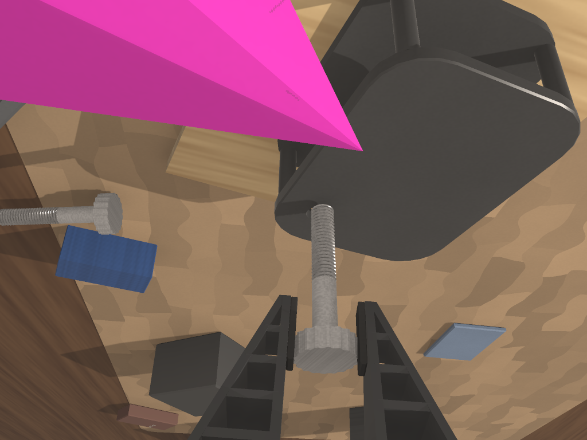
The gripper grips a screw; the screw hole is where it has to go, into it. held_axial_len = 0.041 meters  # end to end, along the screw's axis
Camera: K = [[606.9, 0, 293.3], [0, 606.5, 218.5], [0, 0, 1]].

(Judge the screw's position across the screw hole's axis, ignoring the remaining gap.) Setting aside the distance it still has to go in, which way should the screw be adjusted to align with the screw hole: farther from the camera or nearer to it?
Farther
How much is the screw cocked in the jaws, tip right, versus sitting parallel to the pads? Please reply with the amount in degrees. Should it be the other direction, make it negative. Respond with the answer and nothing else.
-3.1
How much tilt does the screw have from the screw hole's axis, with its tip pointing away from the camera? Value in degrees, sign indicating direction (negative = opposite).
3.0
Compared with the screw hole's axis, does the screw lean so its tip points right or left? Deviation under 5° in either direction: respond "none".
none
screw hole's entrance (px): x=317, y=213
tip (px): x=322, y=210
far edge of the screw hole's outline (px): x=317, y=220
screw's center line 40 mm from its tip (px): x=325, y=355
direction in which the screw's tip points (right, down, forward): [0.01, -0.80, 0.60]
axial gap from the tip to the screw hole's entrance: 2 mm
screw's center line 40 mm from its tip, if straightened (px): x=323, y=358
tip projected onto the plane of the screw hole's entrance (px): x=322, y=204
